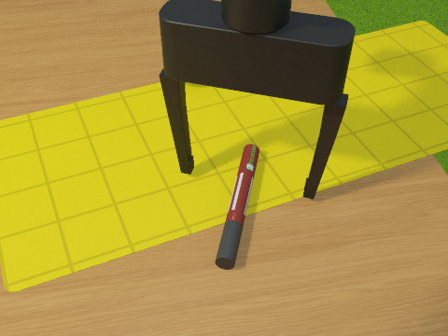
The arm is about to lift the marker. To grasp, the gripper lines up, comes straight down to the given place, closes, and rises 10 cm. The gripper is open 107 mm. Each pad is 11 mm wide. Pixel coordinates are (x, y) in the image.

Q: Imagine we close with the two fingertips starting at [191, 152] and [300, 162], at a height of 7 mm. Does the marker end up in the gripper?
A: Yes.
